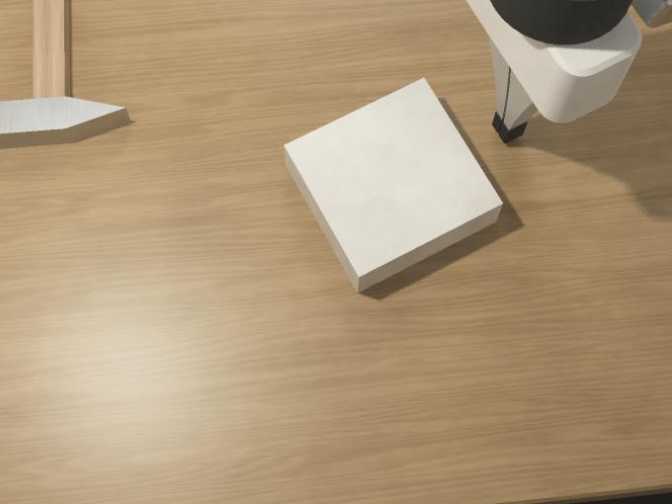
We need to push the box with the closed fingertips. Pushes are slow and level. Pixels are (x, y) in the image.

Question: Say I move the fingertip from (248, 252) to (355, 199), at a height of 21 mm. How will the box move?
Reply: It slides along with almost no turn.

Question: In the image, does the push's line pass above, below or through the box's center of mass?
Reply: Through it

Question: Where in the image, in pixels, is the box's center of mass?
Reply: (391, 184)
